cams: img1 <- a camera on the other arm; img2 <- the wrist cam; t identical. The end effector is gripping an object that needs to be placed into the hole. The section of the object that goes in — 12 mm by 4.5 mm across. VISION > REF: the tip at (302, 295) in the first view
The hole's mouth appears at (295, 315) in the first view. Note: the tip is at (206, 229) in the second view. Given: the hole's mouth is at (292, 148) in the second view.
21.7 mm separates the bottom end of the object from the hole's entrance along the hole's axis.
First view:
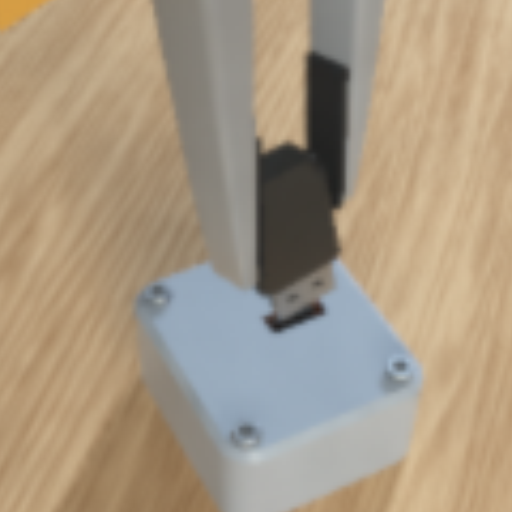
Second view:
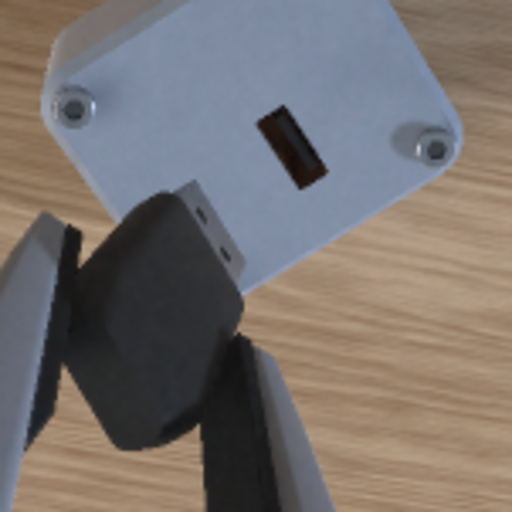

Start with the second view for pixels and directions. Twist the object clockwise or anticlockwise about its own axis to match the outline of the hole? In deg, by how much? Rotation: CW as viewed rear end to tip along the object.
clockwise, 1°

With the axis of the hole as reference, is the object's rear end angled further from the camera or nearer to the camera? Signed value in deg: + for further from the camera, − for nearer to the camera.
-13

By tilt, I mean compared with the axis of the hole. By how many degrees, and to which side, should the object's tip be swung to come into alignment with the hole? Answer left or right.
12 degrees, left

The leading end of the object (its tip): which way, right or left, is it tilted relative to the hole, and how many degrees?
Right, 12°

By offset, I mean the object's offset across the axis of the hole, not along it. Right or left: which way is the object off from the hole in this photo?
It's off to the left.

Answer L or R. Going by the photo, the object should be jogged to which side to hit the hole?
R

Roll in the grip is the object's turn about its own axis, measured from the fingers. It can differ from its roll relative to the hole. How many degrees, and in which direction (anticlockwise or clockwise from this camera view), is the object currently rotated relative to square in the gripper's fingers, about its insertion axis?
21°, clockwise
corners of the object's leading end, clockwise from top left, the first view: (268, 303), (324, 270), (337, 288), (280, 321)
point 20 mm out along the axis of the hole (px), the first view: (298, 246)
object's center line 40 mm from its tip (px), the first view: (270, 176)
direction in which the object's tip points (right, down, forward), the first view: [0.16, 0.42, 0.89]
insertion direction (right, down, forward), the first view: [-0.01, 0.64, 0.77]
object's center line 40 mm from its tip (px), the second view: (118, 372)
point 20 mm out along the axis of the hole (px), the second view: (318, 208)
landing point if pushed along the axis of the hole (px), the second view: (194, 160)
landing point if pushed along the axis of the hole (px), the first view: (298, 369)
